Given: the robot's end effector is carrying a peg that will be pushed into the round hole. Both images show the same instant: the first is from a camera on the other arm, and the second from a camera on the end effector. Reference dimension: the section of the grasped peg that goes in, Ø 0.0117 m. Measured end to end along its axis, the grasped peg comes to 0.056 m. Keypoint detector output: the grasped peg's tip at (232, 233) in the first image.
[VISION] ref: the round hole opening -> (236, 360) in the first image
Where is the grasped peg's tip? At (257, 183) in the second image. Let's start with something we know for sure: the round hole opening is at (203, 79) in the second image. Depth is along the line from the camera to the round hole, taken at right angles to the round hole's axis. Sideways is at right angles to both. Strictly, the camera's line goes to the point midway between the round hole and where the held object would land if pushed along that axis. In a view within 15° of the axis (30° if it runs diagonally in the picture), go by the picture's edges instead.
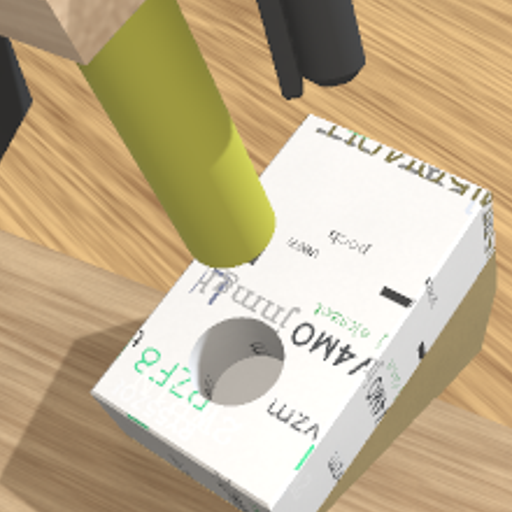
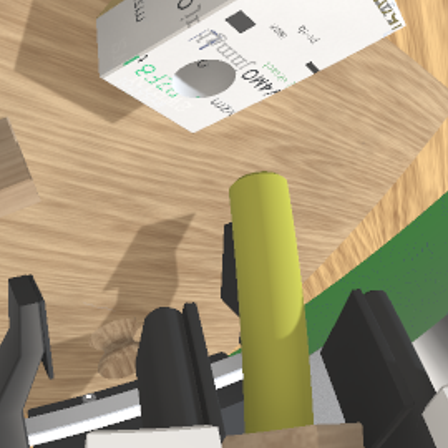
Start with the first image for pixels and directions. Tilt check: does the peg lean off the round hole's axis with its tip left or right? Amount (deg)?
2° right

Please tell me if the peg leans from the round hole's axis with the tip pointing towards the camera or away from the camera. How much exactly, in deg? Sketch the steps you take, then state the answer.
Tip at (232, 233)
30 mm back along its center line: (148, 73)
If it were straight, that would be at (160, 75)
The difference has a component of 7.4 px away from the camera
At about 6.67 px/mm, that's 7.4 / 6.67 = 1.1 mm
Its rear end leans asin(1.1 / 30) = 2° that way, so its tip points towards the camera
Answer: 2° towards

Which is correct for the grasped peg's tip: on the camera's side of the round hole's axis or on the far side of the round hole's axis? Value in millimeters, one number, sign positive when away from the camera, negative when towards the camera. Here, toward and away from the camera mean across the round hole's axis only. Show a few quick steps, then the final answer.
The first image: tip at (232, 233), round hole at (236, 360)
The second image: tip at (257, 183), round hole at (203, 79)
Let g be the gap along the axis, d the offset away from the first image's camera, and s the offset to the right in the first image
s ≈ 7.3 mm
In the first image it looks 14.1 mm out along the axis: 0.5 g + 0.86 d - 0.04 s = 14.1
In the second image it looks 21.6 mm out along the axis: 0.82 g - 0.57 d + 0.01 s = 21.6
Solving: g = 27.0 mm, d = 1.0 mm
Answer: 1.0
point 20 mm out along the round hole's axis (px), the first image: (199, 293)
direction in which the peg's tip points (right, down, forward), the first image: [0.32, 0.47, 0.82]
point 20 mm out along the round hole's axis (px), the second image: (216, 160)
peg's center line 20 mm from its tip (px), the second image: (269, 281)
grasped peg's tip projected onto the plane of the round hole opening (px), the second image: (235, 71)
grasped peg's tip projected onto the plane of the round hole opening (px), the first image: (277, 332)
